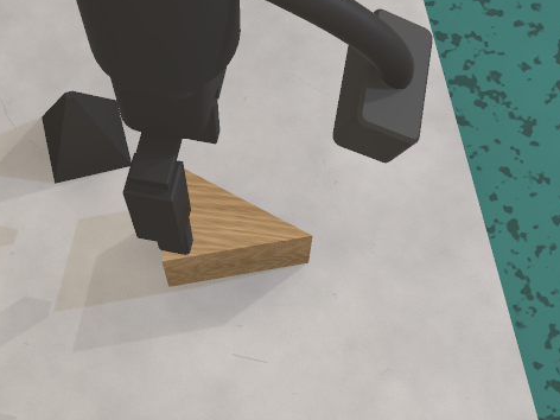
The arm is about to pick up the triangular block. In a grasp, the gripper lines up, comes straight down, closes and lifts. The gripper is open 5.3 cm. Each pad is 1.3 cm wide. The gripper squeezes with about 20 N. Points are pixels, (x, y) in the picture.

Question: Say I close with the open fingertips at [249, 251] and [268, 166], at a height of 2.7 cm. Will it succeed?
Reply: No.
